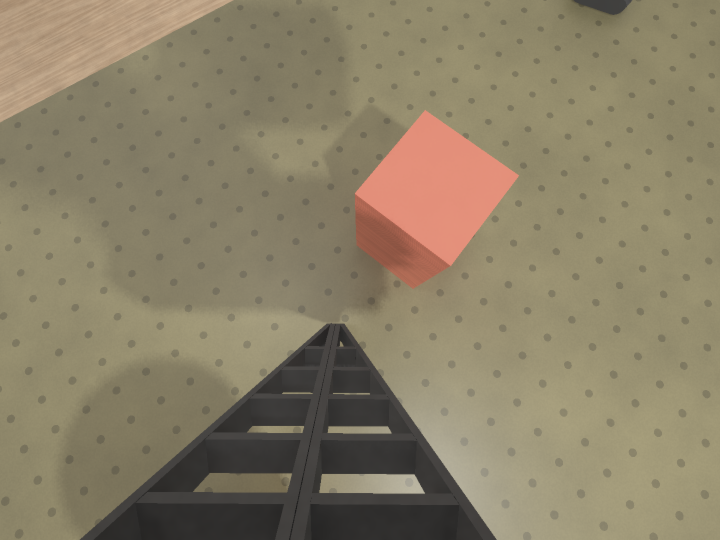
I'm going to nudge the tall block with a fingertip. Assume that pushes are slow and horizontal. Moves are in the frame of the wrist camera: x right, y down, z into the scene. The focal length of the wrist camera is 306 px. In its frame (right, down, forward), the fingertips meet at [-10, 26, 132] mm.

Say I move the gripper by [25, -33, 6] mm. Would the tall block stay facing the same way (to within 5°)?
Yes

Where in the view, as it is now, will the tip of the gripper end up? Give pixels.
[392, 254]

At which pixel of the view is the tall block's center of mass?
[417, 218]

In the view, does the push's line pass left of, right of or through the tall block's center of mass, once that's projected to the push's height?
Through it

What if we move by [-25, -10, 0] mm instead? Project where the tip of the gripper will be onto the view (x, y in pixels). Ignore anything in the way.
[277, 307]

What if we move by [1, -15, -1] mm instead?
[337, 295]

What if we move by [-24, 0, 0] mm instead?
[279, 331]
